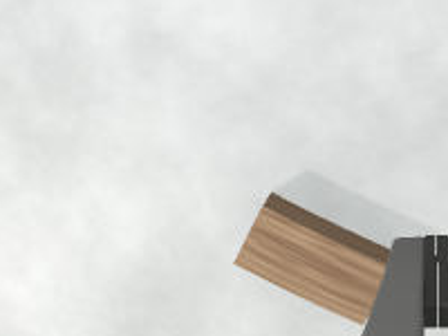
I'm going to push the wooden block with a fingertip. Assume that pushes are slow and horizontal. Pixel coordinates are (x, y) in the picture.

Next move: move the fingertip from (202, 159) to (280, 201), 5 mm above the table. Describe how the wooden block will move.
It slides, and turns clockwise by about 10° (seen from above).
